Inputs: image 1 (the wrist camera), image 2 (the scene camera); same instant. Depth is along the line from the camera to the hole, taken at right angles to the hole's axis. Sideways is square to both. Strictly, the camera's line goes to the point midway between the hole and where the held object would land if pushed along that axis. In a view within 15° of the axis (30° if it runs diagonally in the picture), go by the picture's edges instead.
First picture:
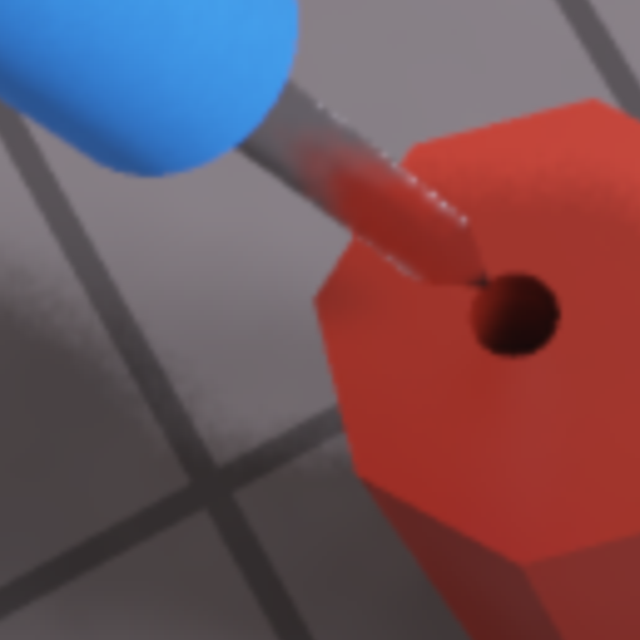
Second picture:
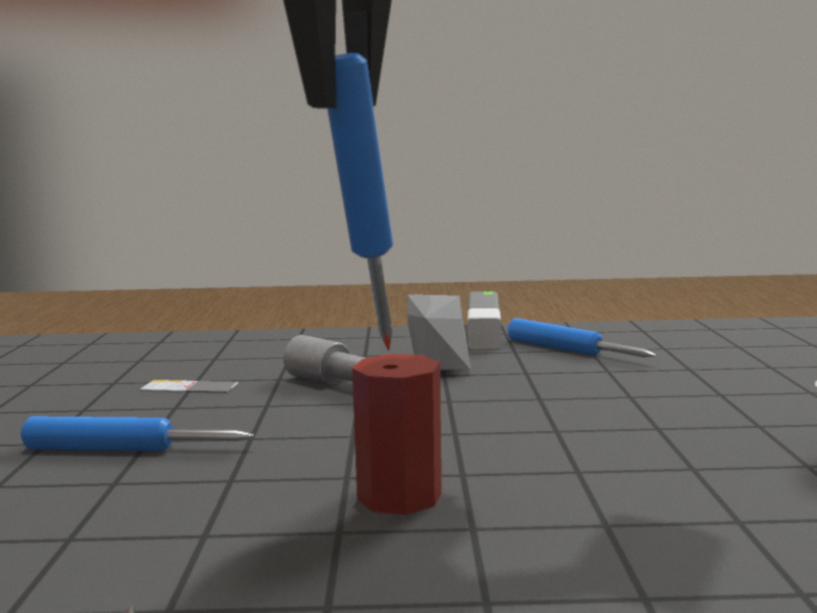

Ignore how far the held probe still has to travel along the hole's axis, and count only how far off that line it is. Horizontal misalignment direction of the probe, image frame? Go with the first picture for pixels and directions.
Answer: left
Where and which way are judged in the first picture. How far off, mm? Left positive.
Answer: 0.8 mm
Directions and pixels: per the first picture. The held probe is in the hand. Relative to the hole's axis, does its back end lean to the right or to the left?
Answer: Left
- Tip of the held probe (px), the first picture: (484, 282)
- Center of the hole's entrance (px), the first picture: (514, 315)
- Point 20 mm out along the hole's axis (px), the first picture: (461, 194)
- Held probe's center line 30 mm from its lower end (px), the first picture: (240, 97)
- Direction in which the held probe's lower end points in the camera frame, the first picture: [0.26, 0.19, 0.95]
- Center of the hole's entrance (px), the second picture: (390, 366)
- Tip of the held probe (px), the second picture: (388, 350)
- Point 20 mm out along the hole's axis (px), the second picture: (388, 308)
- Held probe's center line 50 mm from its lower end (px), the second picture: (366, 207)
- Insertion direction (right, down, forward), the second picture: [0.02, 0.98, 0.21]
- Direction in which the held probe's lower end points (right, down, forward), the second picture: [0.13, 0.89, 0.43]
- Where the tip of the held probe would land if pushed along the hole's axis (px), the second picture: (389, 367)
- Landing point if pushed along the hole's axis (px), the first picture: (499, 316)
